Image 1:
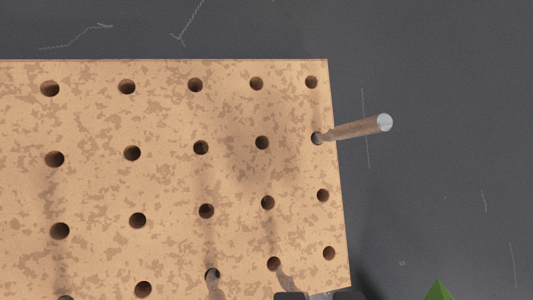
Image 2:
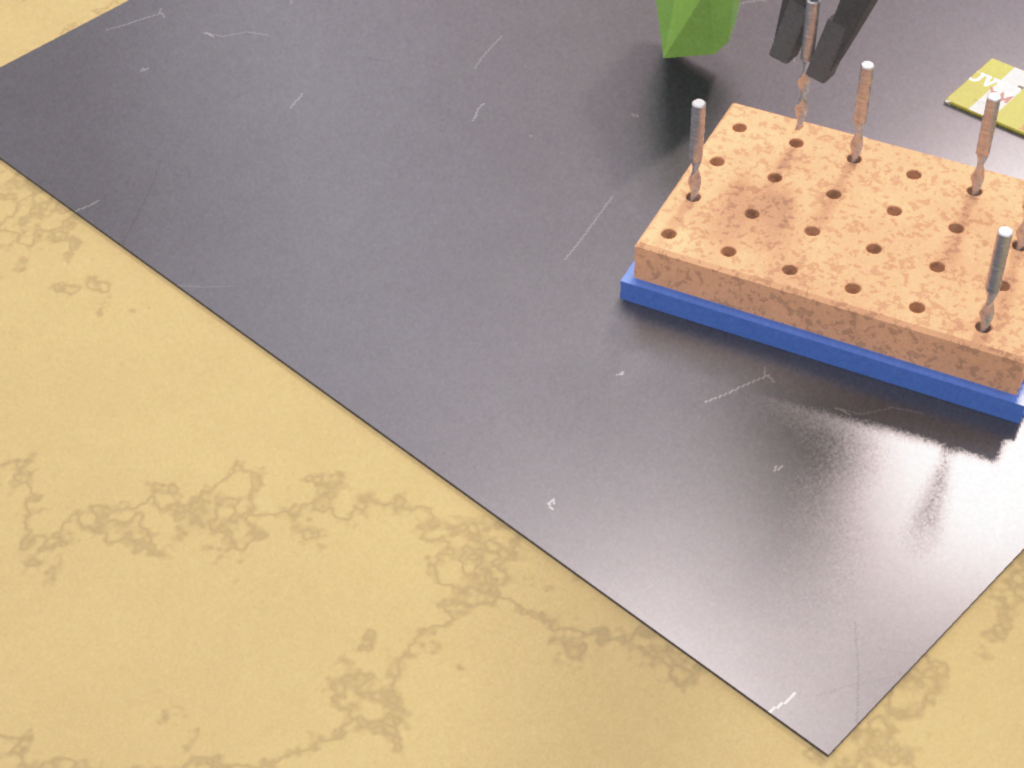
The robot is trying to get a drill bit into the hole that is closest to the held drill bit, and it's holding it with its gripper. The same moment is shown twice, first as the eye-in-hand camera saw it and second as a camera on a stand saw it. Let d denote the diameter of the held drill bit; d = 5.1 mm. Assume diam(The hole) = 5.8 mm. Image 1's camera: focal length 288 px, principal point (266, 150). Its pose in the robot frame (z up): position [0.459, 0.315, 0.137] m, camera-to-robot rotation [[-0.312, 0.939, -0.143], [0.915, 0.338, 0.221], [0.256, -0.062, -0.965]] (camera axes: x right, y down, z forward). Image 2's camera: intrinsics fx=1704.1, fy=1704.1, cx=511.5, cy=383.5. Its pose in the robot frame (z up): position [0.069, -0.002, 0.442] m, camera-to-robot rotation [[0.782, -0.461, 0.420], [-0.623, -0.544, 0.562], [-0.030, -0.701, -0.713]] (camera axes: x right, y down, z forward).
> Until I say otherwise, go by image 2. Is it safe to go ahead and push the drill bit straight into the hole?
Yes. It's lined up and straight, so slide it straight in.
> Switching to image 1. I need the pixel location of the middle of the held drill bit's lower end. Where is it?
(278, 271)
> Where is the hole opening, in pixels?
(274, 263)
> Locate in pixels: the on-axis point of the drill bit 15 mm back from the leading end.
(292, 288)
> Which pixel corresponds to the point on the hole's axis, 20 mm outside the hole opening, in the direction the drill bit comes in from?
(291, 283)
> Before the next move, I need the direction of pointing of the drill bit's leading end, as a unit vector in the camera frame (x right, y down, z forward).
[-0.25, 0.06, 0.97]
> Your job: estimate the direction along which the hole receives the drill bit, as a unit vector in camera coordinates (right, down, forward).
[-0.26, 0.06, 0.96]
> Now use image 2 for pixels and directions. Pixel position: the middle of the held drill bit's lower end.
(799, 127)
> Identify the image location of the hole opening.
(796, 142)
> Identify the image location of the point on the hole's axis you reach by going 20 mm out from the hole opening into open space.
(800, 101)
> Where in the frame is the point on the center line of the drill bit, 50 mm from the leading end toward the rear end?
(811, 18)
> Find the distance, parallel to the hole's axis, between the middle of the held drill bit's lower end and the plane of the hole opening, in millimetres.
7.2 mm
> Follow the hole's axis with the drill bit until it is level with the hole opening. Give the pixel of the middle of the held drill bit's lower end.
(797, 142)
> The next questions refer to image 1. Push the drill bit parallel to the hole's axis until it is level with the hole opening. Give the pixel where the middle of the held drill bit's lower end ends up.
(273, 265)
